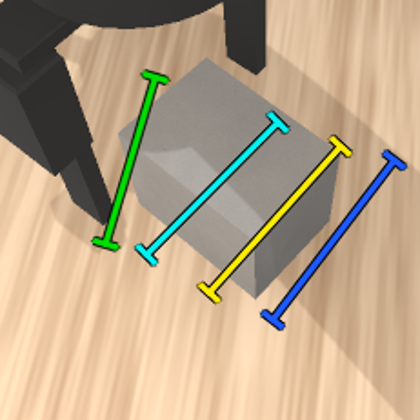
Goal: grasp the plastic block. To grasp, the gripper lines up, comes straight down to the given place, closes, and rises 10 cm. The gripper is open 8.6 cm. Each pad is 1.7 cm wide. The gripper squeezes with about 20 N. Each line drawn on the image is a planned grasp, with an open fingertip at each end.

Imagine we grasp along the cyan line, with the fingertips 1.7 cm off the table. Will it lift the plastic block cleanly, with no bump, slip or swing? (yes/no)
yes
